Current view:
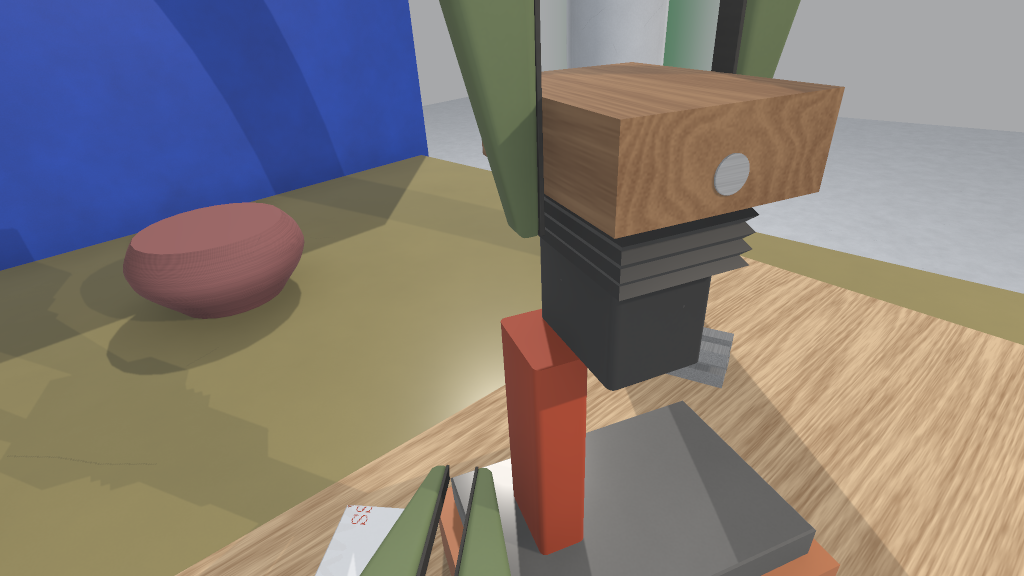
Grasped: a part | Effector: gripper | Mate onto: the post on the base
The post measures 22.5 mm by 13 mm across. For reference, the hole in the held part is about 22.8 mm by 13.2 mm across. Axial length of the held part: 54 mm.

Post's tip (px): [541, 336]
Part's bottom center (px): [614, 337]
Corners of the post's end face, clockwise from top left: [498, 319], [547, 307], [590, 356], [535, 372]
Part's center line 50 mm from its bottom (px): [626, 104]
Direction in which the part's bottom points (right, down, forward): [0.05, 0.87, 0.48]
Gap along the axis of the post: 0.2 mm
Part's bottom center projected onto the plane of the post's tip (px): [614, 337]
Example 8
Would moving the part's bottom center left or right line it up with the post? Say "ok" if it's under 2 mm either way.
Left
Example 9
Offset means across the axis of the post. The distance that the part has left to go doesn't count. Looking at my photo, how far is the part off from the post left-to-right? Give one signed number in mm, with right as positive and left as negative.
+16.3 mm
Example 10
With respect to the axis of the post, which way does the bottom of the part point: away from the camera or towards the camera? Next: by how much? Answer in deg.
0°
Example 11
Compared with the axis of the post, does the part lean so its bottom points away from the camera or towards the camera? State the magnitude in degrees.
0°
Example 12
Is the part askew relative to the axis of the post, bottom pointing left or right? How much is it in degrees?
0°
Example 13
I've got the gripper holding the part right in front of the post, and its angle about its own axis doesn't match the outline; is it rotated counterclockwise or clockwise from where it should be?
It's rotated 2° counterclockwise from where it should be.
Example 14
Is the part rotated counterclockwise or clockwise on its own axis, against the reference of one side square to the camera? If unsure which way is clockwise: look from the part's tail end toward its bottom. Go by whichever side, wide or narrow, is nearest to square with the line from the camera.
Counterclockwise
